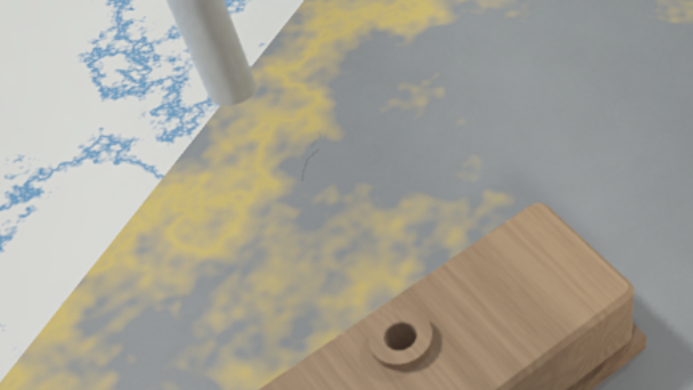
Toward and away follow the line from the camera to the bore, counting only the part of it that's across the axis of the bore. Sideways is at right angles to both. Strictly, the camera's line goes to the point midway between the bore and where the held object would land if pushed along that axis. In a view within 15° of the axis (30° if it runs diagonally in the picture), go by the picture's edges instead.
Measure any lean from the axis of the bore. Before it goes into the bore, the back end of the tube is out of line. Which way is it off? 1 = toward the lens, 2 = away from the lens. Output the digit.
2

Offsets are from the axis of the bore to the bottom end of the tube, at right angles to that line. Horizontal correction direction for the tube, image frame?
right

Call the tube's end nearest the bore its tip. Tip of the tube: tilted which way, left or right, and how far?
4° to the left

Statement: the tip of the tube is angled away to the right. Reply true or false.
false
